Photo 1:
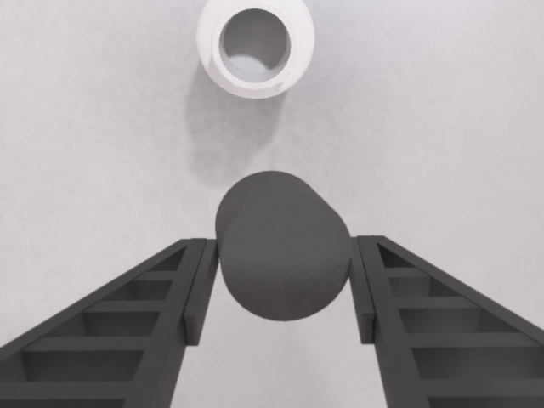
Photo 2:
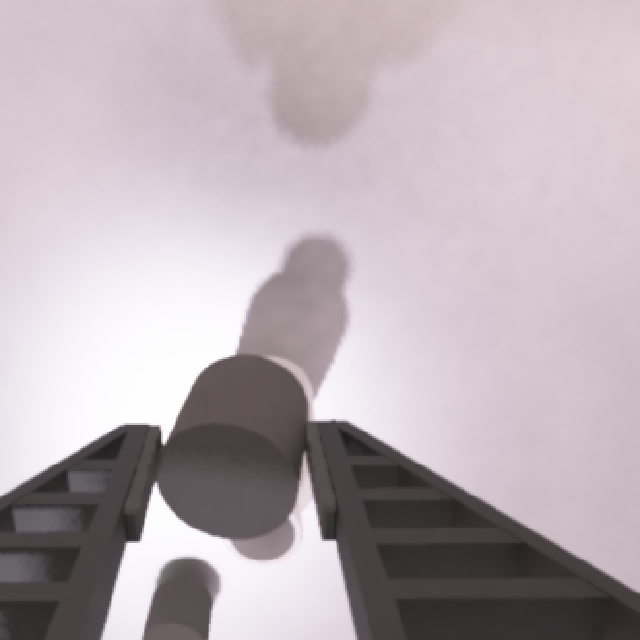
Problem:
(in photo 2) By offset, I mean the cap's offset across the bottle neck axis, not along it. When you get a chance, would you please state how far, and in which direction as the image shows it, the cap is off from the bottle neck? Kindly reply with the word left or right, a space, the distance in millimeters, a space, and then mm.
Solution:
left 4 mm

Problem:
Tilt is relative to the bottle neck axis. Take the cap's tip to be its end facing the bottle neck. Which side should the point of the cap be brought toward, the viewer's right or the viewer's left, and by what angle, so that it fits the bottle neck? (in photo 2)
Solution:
The viewer's left, 6°

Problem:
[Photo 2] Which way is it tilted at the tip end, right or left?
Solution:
right

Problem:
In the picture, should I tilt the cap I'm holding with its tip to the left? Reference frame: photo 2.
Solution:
Yes

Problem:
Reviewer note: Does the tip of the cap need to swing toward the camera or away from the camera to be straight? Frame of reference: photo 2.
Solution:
The tip needs to swing 6° away from the camera.

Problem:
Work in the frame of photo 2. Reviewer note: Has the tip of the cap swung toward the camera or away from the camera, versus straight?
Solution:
The tip has swung 6° toward the camera.

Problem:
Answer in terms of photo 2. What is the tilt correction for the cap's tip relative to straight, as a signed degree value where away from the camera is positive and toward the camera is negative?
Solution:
+6°

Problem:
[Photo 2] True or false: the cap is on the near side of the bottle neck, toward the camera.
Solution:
True

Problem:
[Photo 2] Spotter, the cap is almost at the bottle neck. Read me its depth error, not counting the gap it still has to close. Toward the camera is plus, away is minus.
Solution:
+32 mm
